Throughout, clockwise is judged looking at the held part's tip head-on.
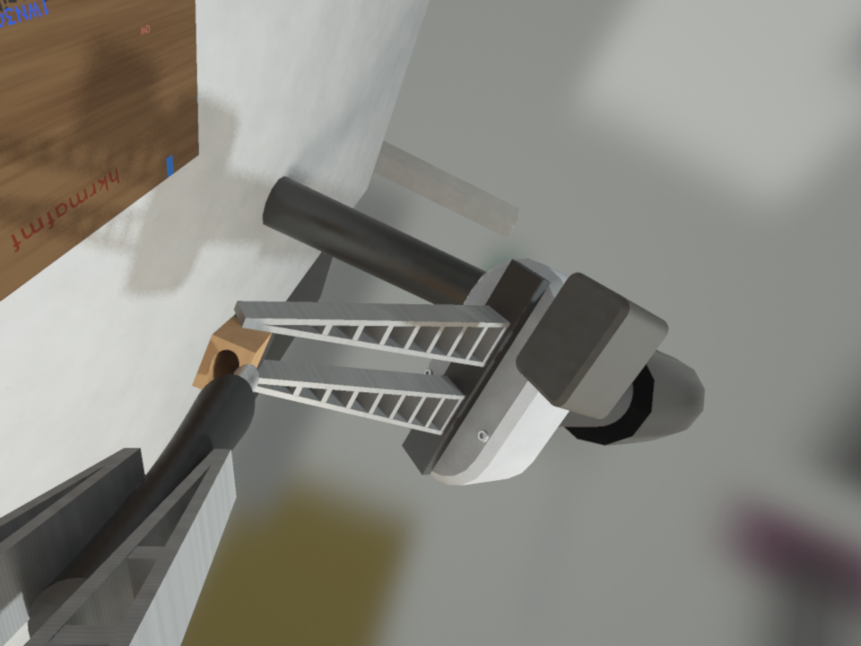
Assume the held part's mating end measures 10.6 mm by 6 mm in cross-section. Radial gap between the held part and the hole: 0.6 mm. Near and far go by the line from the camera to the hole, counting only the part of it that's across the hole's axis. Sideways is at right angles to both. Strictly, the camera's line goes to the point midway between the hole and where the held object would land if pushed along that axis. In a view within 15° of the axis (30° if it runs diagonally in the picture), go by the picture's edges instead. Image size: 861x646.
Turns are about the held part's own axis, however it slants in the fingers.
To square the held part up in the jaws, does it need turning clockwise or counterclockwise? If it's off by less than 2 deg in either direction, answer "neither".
clockwise
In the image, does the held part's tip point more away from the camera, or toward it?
away
